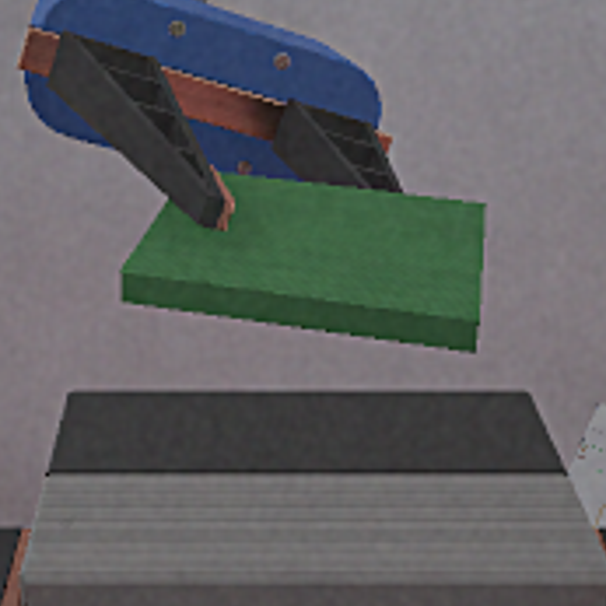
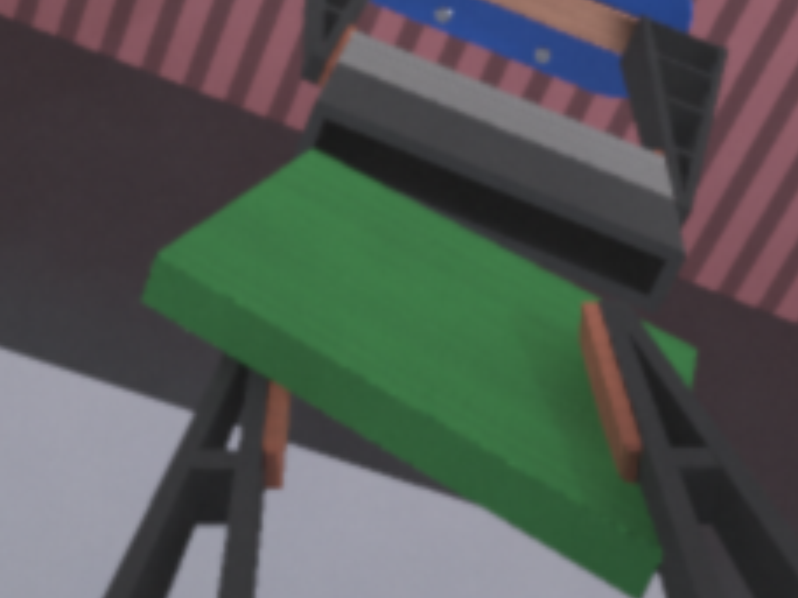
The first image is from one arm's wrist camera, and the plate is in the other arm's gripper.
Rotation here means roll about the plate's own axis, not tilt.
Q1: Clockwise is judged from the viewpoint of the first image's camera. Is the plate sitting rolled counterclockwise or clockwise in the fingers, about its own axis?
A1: counterclockwise
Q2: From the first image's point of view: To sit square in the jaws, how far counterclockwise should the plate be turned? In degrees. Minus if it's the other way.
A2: -21.2
